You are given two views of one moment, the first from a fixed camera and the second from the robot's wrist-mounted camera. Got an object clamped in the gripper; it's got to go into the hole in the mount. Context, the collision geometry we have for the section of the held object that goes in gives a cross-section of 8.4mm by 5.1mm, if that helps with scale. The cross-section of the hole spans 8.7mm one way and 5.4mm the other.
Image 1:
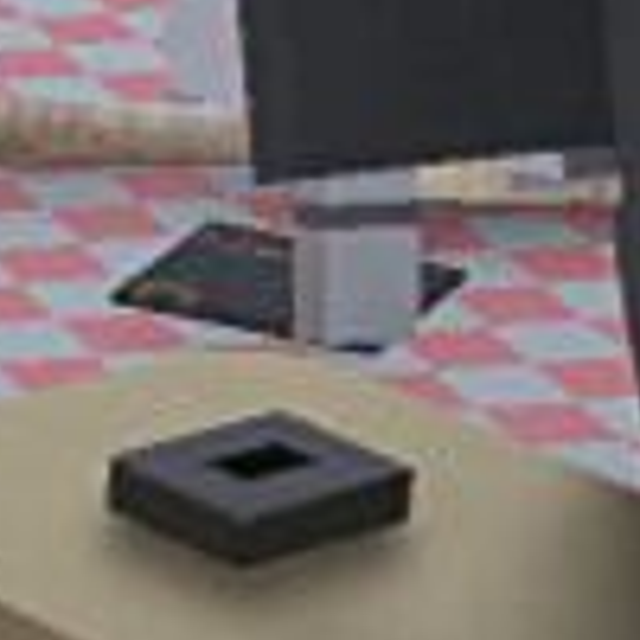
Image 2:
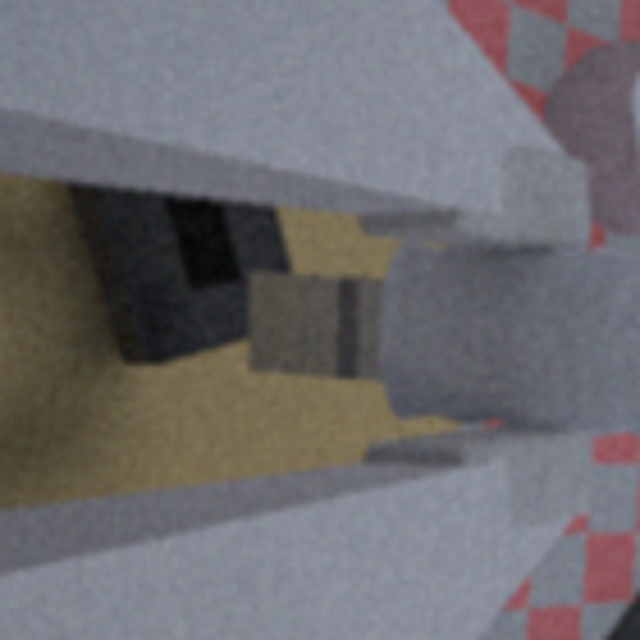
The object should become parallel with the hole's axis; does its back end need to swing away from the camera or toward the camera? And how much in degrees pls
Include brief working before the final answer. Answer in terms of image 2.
If it were straight, the object would be seen about 33° from end-on
It's seen about 48° from end-on
Its back end leans 48 - 33 = 15° away from the camera, so its tip points toward the camera
So: toward, 15°

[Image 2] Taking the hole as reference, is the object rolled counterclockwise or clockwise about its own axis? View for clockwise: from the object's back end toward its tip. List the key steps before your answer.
Across its tip, its midline runs from [269, 367] to [270, 275]
Matched to the hole, that would run from [277, 365] to [262, 276]
So it's rolled about 15° clockwise
So: clockwise

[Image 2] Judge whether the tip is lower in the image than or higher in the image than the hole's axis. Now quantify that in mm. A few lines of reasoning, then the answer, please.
Tip at [270, 321], hole at [204, 240]
Gap along the axis ≈ 9.7 mm
Pushed straight in, it lands at [207, 322]
Its miss has a component of 82.9 px down in the image
Scale that way ≈ 11.11 px/mm
Offset = 82.9 / 11.11 = 7.5 mm
So: lower, 7.5 mm

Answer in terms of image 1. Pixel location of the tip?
[354, 340]

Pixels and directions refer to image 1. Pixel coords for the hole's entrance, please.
[261, 462]

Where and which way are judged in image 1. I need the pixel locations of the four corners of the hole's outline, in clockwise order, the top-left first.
[199, 462], [278, 441], [324, 461], [245, 483]

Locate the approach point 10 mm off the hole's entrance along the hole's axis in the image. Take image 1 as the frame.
[272, 346]

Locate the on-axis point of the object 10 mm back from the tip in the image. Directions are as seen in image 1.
[356, 216]

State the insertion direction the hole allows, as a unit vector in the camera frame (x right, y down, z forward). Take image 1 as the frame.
[0.00, 0.91, 0.42]

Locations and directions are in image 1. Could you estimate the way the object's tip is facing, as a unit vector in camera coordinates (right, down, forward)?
[0.02, 0.99, 0.16]

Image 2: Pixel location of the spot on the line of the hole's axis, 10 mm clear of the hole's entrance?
[269, 235]

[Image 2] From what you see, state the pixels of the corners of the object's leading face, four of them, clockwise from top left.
[250, 274], [290, 276], [289, 366], [248, 368]

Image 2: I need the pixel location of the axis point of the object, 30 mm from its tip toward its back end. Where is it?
[573, 341]

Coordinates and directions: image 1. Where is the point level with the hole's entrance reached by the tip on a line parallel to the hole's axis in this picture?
[343, 451]
